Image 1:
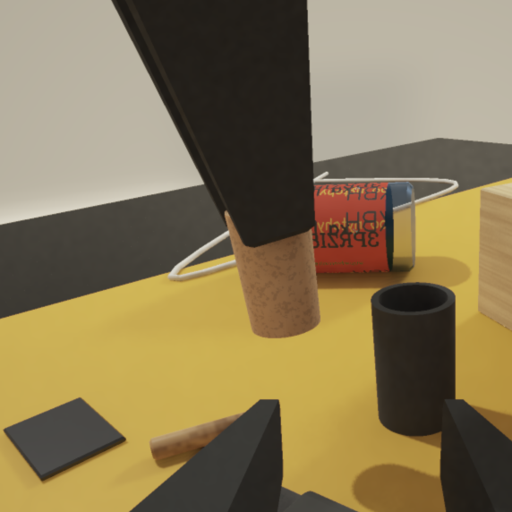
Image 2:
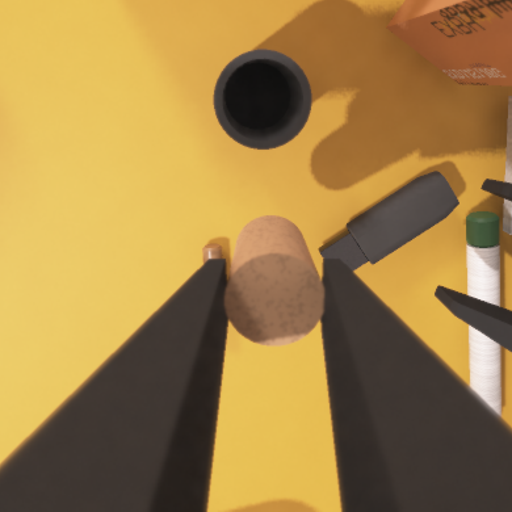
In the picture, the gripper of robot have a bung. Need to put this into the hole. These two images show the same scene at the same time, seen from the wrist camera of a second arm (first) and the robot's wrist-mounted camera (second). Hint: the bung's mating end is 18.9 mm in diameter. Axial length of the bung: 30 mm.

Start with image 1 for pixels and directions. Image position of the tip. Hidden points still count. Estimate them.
(286, 323)
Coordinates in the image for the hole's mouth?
(412, 297)
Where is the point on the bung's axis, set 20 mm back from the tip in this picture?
(273, 248)
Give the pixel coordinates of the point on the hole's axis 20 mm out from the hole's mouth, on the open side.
(410, 228)
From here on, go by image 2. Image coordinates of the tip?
(270, 248)
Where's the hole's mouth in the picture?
(263, 100)
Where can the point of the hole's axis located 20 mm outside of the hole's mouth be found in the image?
(268, 104)
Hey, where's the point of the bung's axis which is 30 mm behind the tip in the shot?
(274, 300)
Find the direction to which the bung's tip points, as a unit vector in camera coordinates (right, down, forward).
[-0.04, -0.24, 0.97]
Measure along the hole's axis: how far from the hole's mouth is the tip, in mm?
1.4 mm
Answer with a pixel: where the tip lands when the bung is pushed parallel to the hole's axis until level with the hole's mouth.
(270, 247)
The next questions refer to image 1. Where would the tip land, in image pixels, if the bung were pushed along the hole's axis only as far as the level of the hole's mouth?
(287, 328)
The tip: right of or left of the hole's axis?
left
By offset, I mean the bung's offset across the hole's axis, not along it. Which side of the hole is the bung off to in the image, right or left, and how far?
Left, 34.5 mm
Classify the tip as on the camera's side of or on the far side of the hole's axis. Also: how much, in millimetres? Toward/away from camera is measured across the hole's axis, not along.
camera's side, 13.7 mm
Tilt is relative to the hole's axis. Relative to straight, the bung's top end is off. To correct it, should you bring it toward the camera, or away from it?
toward
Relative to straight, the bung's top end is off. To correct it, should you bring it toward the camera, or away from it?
toward
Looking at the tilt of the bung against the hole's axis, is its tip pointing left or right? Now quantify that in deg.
right, 2°
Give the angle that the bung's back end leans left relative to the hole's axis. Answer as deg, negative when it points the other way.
2
